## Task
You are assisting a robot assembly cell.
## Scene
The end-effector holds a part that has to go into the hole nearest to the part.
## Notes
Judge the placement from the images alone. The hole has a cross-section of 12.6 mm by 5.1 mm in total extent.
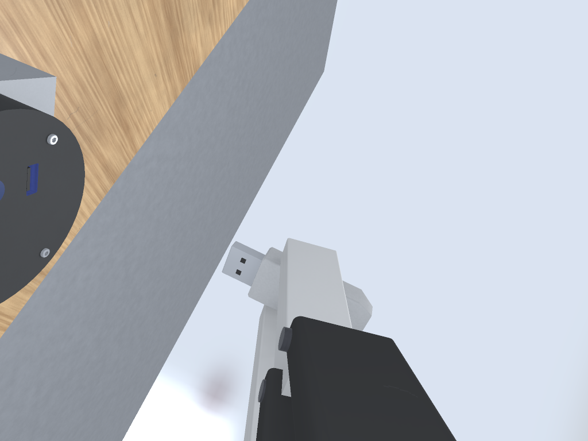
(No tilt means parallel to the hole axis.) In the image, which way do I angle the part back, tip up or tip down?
Tip down
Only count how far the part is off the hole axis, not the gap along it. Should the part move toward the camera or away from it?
away
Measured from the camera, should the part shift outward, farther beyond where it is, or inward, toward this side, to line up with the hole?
Outward
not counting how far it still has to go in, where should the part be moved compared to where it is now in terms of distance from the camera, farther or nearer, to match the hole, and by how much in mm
farther, 1.1 mm
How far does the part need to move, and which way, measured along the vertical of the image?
3.4 mm toward the bottom
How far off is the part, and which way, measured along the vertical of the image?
3.4 mm toward the top
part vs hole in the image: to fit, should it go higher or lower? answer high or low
low
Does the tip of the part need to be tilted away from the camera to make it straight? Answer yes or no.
yes
